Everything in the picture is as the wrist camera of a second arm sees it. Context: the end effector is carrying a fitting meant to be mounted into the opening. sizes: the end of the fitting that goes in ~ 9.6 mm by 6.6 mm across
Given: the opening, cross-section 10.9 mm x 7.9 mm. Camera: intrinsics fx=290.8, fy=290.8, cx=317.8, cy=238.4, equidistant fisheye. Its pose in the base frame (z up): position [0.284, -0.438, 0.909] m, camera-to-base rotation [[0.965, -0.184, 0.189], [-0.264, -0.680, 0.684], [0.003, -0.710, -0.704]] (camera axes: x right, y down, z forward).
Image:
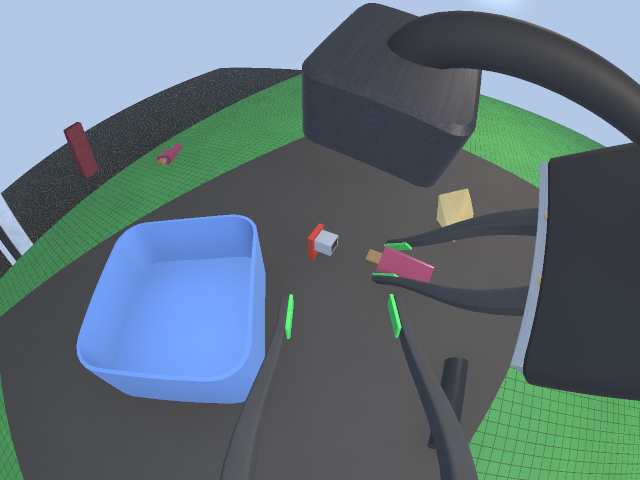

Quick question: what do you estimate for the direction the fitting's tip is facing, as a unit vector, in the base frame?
[-0.74, 0.68, 0.00]
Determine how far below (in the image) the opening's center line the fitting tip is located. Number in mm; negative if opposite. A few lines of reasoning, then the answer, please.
Tip at [367, 255], opening at [334, 245]
Gap along the axis ≈ 27.8 mm
Pushed straight in, it lands at [335, 243]
Its miss has a component of 2.0 px toward the top of the picture
Scale that way ≈ 1.26 px/mm
Offset = 2.0 / 1.26 = 1.6 mm
=> -1.6
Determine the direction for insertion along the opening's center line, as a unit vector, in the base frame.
[-0.74, 0.68, 0.00]
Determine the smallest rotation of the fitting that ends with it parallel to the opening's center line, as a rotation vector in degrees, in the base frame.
[0, 0, 0]
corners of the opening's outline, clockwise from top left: [337, 237], [336, 244], [331, 253], [331, 246]
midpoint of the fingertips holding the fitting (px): [381, 261]
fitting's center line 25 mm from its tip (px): [398, 266]
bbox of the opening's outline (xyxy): [331, 237, 337, 253]
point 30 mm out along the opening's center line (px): [369, 258]
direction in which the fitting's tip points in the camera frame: [-0.89, -0.33, 0.32]
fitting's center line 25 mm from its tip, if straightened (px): [398, 266]
